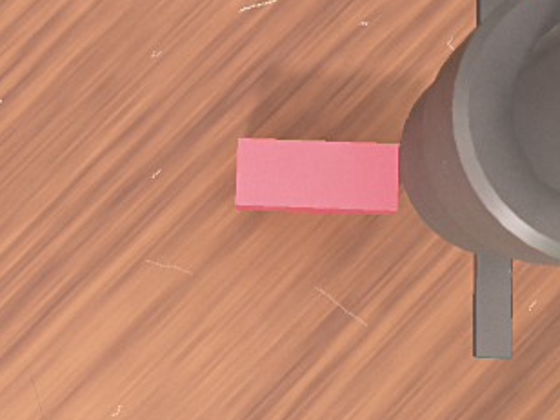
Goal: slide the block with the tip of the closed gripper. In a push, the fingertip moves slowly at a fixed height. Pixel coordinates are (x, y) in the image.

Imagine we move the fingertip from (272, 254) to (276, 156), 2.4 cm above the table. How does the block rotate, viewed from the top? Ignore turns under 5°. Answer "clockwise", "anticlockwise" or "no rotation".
clockwise
